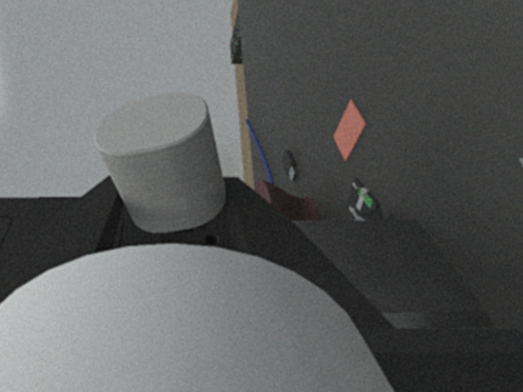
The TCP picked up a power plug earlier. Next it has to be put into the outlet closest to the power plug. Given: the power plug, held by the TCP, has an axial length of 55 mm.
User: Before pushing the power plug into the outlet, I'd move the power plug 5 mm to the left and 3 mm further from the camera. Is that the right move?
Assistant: Not yet. That move goes the wrong way. Tilt the power plug's rear end 14.5° to the right and 3.3° further from the camera, pivoting on its tip. Move the power plug 5 mm to the right and 3 mm further from the camera. Then push it straight in.
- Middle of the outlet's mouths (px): (198, 239)
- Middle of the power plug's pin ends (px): (187, 227)
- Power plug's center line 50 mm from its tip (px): (154, 131)
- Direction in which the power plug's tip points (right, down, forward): [0.23, 0.74, 0.64]
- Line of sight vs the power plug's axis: 41.2°
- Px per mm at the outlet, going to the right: 2.3
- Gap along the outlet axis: 10 mm
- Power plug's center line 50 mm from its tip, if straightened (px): (192, 125)
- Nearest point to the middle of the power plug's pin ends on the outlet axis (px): (200, 223)
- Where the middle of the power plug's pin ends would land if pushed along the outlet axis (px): (186, 243)
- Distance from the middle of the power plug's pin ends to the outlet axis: 6 mm
